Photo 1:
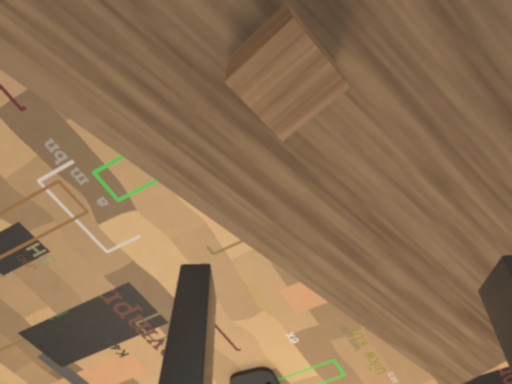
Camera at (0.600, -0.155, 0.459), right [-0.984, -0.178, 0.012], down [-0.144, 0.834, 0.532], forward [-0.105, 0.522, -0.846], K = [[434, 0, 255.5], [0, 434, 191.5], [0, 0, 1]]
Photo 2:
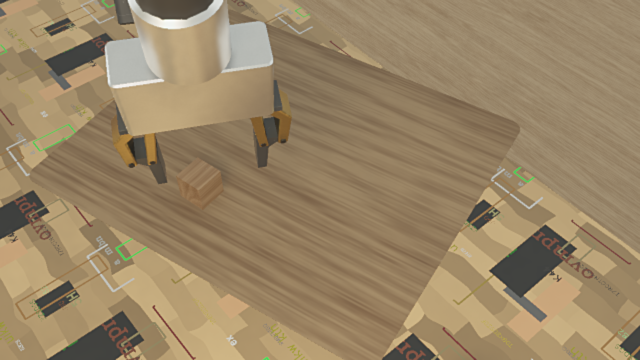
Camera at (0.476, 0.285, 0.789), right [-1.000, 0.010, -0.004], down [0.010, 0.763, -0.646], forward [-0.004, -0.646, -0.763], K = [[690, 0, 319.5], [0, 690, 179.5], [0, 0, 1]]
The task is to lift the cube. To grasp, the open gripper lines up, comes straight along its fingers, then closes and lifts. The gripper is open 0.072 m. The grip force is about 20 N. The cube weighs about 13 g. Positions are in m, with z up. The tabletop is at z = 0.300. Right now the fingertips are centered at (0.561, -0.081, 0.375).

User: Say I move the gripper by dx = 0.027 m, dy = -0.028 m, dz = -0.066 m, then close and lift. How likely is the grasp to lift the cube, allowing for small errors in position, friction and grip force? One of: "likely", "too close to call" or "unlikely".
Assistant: likely
